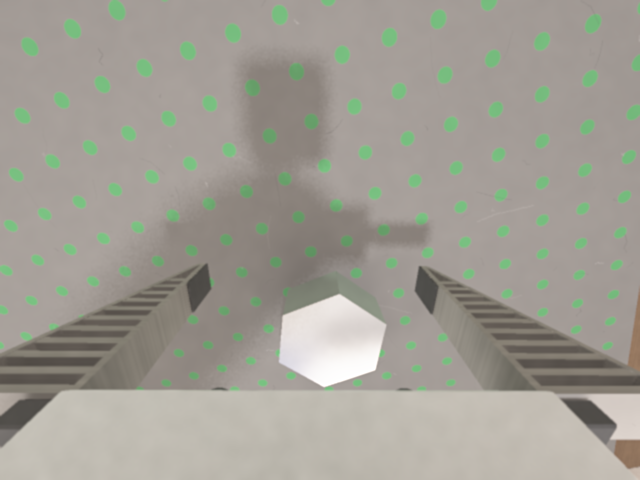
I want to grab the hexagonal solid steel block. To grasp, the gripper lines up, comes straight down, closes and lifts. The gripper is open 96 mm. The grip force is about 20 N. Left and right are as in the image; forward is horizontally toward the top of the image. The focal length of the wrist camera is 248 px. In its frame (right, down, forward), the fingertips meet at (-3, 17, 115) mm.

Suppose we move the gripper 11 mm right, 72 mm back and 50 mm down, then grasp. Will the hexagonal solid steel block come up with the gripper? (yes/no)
yes

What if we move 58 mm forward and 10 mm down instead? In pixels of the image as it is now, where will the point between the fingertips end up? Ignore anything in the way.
(313, 145)

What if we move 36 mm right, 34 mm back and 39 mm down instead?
(369, 293)

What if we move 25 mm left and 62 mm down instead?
(278, 234)

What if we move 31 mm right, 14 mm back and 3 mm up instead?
(378, 306)

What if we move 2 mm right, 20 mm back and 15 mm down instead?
(317, 297)

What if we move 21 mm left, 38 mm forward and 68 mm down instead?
(283, 178)

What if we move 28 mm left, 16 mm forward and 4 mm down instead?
(252, 242)
